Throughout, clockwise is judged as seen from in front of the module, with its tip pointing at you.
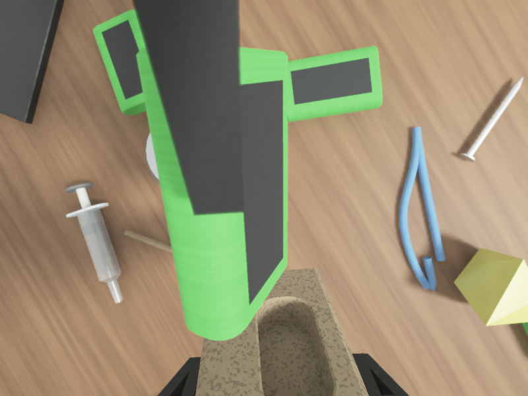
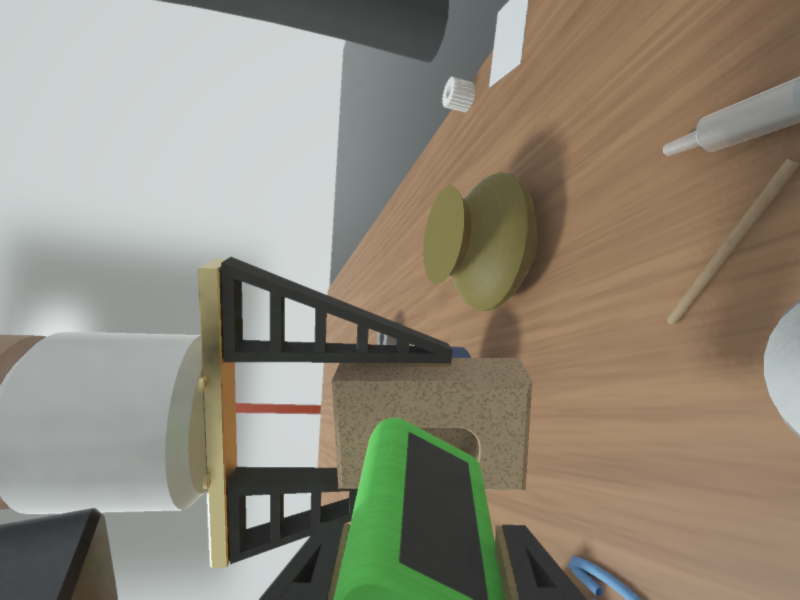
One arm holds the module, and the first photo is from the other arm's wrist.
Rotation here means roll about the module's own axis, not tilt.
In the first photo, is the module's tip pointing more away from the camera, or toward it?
away
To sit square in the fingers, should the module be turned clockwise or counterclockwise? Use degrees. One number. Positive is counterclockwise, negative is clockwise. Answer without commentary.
-30.2
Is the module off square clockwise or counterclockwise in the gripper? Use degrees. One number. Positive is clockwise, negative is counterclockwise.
-30.2
